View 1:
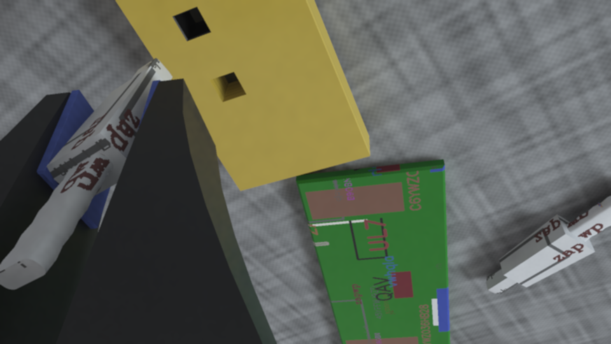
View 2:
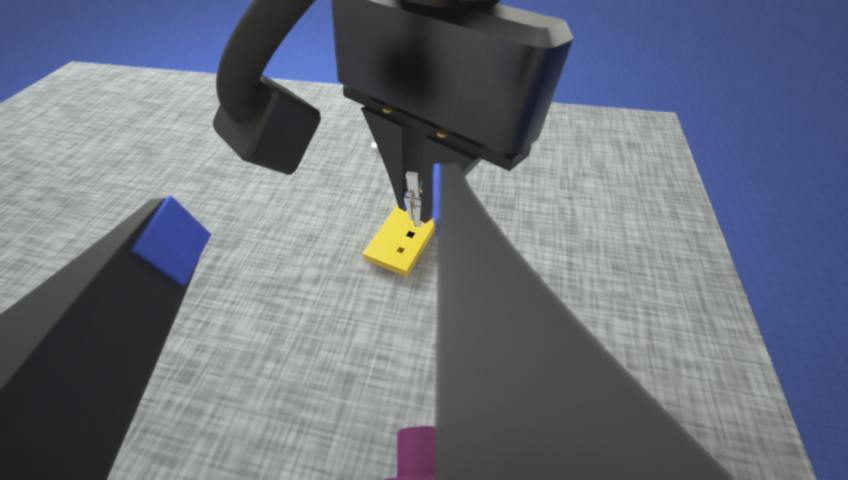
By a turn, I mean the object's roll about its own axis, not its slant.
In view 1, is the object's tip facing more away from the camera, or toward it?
Away

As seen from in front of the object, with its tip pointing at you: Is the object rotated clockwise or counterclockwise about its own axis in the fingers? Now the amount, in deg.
Clockwise, 24°
